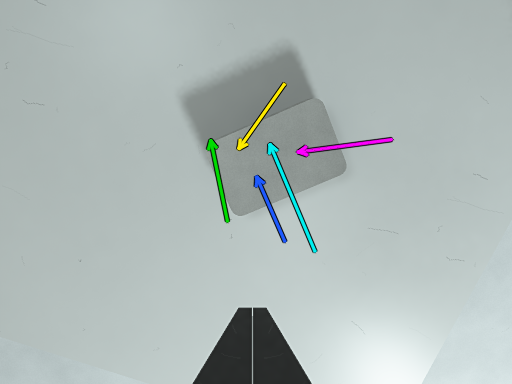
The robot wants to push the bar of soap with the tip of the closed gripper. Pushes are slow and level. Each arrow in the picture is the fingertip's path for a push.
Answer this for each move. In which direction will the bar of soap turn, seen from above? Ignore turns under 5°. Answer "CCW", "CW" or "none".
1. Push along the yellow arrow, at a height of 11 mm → CCW
